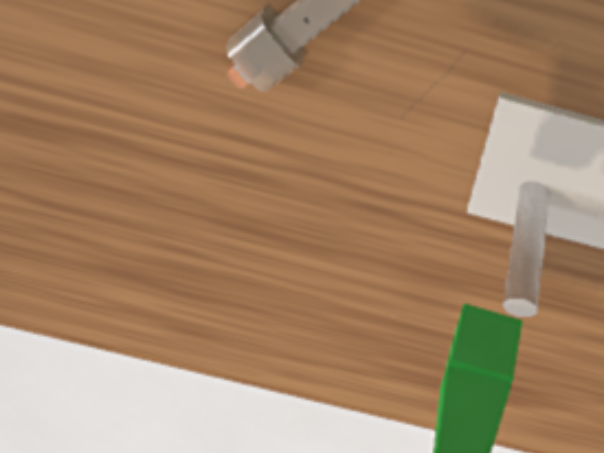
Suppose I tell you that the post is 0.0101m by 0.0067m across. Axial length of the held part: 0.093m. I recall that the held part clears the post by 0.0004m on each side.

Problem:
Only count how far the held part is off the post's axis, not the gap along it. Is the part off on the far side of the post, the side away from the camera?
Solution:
No
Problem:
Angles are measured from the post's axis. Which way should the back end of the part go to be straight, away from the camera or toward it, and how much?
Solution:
Away from the camera, 8.2 degrees.
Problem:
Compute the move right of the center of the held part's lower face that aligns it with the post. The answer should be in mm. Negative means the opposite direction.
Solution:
8
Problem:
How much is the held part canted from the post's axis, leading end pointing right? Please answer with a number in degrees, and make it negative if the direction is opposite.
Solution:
1.7
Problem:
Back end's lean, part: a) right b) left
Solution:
b
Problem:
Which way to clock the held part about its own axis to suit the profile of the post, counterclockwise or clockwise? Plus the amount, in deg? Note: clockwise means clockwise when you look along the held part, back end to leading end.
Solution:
0.0°
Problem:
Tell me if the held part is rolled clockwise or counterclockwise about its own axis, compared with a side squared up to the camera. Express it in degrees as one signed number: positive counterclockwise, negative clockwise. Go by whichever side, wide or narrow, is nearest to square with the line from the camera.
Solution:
-5.9
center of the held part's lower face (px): (487, 329)
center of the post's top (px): (520, 307)
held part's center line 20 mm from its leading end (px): (476, 382)
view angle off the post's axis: 43.7°
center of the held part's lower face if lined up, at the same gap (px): (510, 388)
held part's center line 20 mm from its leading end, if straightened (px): (478, 391)
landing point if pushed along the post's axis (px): (499, 246)
